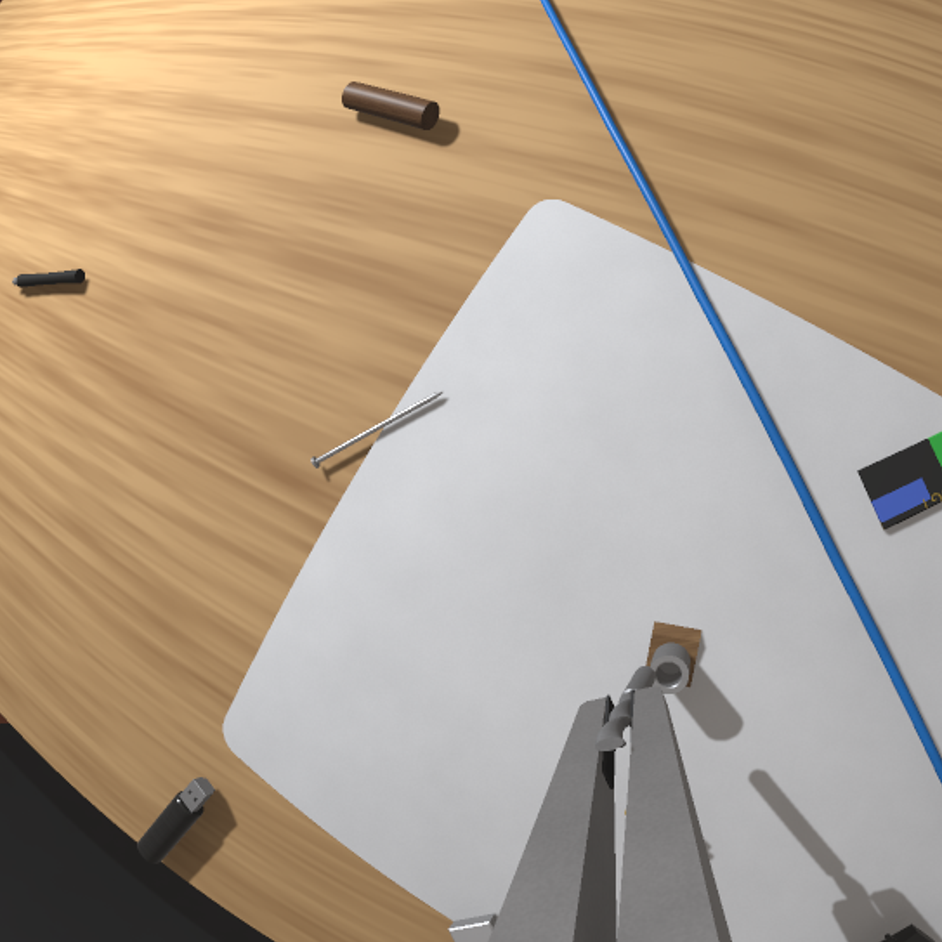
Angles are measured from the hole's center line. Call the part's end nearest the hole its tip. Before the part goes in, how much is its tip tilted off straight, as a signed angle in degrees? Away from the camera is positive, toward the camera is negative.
+2°
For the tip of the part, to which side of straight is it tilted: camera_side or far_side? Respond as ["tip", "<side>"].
["tip", "far_side"]
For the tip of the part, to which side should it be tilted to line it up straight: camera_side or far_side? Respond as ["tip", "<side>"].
["tip", "camera_side"]
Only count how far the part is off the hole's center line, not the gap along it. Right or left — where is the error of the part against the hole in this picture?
Left
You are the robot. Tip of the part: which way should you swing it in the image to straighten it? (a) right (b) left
b
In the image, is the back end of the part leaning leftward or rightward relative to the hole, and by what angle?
Leftward, 2°
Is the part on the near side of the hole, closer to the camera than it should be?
Yes
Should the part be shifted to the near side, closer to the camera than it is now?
No
